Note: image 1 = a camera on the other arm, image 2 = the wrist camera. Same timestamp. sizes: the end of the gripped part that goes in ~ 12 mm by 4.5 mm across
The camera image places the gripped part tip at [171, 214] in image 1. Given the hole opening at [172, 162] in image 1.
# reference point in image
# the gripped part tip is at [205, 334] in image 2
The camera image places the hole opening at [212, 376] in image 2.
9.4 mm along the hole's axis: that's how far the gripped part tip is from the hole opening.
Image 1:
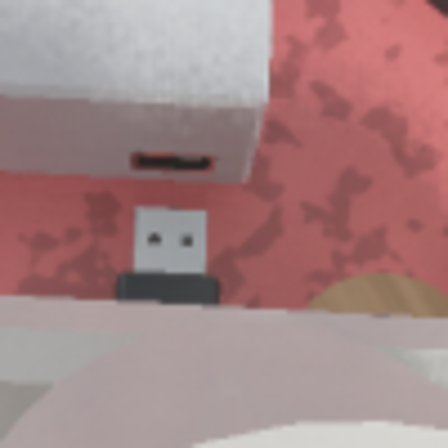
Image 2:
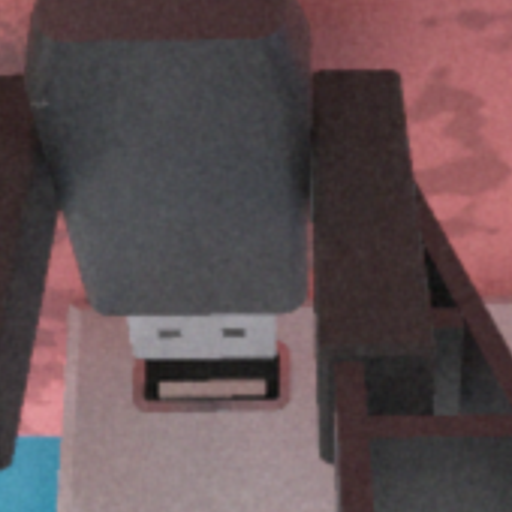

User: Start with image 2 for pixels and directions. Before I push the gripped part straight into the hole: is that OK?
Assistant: Yes. It's lined up and straight, so guide it straight in.
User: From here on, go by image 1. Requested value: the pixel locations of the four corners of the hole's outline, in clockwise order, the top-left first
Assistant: [136, 153], [210, 157], [208, 170], [135, 167]
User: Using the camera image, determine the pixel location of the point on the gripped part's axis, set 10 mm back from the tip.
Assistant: [168, 269]
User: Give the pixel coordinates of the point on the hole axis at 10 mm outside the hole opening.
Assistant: [170, 217]
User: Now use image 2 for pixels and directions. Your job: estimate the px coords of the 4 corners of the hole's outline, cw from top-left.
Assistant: [144, 352], [279, 350], [280, 400], [143, 402]
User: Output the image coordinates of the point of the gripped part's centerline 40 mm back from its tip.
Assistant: [173, 92]
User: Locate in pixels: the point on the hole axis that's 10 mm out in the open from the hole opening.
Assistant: [205, 333]
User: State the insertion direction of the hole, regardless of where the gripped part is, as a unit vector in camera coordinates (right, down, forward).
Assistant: [0.00, 0.48, 0.88]
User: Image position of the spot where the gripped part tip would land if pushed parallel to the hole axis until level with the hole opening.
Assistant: [211, 374]
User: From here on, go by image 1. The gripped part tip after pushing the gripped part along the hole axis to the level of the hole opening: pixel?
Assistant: [173, 162]
